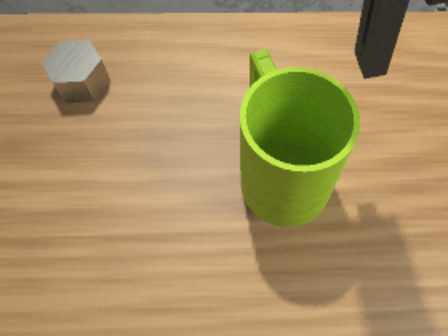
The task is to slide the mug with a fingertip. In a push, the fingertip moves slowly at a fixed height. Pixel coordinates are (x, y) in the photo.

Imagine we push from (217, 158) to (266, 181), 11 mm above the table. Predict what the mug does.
It slides, and turns counterclockwise by about 30° (seen from above).
